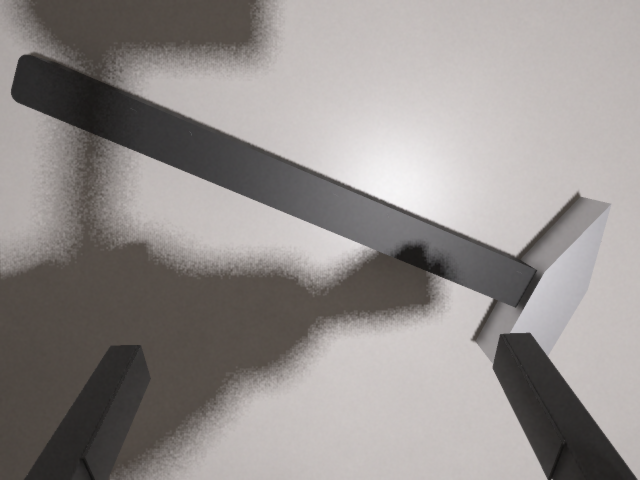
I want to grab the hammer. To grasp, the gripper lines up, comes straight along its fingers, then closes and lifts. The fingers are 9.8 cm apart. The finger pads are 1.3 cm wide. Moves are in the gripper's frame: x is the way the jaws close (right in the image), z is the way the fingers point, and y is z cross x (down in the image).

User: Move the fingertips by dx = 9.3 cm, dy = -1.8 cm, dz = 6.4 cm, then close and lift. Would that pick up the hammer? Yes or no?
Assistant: No

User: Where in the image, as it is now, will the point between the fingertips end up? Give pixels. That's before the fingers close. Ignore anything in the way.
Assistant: (555, 197)
